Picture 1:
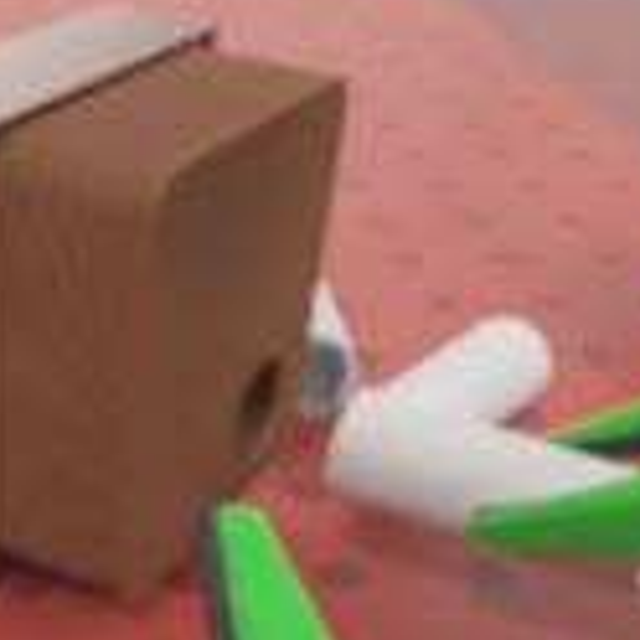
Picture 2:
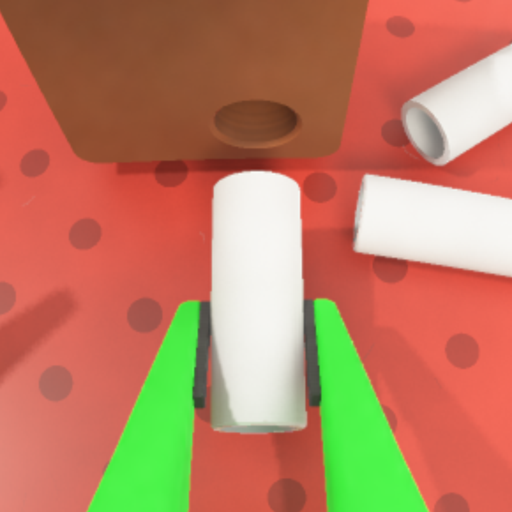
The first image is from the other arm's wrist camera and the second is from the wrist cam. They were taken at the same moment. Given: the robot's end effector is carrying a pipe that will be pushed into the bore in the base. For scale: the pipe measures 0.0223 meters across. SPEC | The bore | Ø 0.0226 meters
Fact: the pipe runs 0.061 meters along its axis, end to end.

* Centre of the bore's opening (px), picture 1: x=258, y=413
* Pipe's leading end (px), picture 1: x=349, y=442
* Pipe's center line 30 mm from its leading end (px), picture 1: x=494, y=489
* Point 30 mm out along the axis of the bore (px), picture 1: x=395, y=458
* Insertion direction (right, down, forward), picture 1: [-0.85, -0.34, 0.41]
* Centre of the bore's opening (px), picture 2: x=255, y=125
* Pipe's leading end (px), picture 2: x=256, y=191
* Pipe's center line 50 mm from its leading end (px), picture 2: x=257, y=384
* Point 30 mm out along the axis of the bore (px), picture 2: x=256, y=226
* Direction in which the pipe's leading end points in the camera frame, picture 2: [-0.02, -0.97, 0.26]
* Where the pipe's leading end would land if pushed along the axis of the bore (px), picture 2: x=256, y=125
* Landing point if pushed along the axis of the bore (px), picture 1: x=258, y=413
